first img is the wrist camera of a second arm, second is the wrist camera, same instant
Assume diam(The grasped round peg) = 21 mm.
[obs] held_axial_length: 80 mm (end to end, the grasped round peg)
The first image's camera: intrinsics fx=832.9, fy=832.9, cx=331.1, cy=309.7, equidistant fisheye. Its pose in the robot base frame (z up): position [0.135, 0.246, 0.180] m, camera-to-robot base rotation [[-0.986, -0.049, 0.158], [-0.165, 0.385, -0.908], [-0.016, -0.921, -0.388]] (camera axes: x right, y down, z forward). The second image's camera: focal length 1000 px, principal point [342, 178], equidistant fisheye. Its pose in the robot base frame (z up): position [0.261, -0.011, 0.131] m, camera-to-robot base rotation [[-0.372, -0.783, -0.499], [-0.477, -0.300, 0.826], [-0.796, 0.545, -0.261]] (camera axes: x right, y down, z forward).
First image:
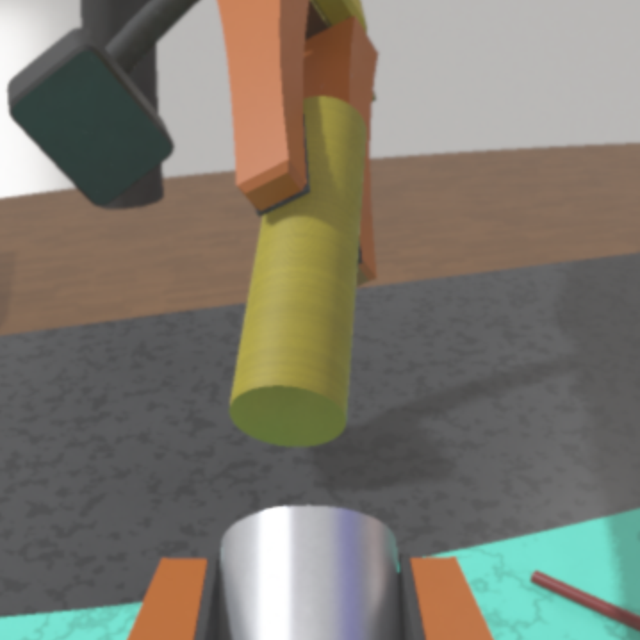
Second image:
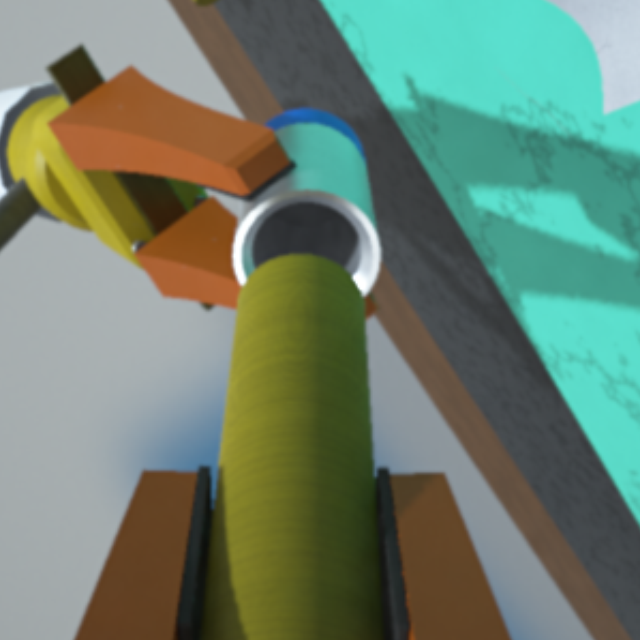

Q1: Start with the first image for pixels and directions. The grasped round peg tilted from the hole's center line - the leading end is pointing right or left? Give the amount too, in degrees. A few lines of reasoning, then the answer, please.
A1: Leading end at [287, 417]
50 mm back along its center line: [311, 218]
If it were straight, that would be at [290, 230]
The difference has a component of 21.2 px right
At about 4.6 px/mm, that's 21.2 / 4.6 = 4.6 mm
Its rear end leans asin(4.6 / 50) = 5° that way, so its leading end points left
Answer: left, 5°
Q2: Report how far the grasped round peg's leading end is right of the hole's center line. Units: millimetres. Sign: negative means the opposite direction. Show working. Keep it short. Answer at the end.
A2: Leading end at [287, 417], hole at [308, 548]
Gap along the axis ≈ 26.3 mm
Pushed straight in, it lands at [286, 550]
Its miss has a component of 22.6 px left
Scale that way ≈ 6.25 px/mm
Offset = 22.6 / 6.25 = 3.6 mm
Answer: -3.6
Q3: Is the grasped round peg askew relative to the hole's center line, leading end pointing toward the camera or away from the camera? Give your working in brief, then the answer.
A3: Leading end at [287, 417]
50 mm back along its center line: [311, 218]
If it were straight, that would be at [290, 230]
The difference has a component of 13.1 px toward the camera
At about 3.46 px/mm, that's 13.1 / 3.46 = 3.8 mm
Its rear end leans asin(3.8 / 50) = 4° that way, so its leading end points away from the camera
Answer: away
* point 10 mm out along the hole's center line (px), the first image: [308, 494]
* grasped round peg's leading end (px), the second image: [301, 307]
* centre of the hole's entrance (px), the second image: [306, 257]
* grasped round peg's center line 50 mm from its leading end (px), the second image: [294, 537]
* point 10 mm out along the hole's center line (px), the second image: [307, 281]
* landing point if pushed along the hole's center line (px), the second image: [301, 240]
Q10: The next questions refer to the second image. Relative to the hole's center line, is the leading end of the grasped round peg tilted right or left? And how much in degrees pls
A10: right, 1°
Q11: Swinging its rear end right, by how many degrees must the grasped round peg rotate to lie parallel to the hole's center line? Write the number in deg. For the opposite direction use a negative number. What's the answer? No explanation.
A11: 1
